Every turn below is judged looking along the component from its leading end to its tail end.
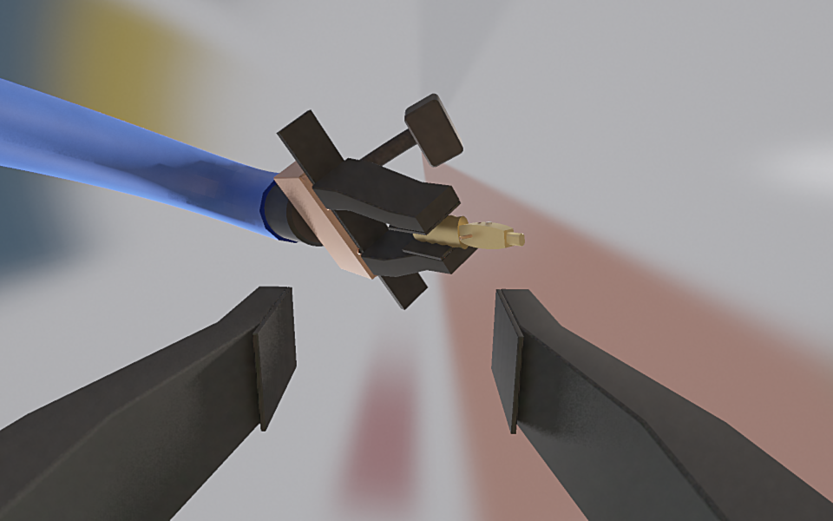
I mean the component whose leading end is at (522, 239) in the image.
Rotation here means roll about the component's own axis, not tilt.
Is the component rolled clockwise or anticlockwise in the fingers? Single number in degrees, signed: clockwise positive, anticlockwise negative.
+29
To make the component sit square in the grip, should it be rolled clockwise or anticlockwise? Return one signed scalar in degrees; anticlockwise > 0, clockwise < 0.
+29
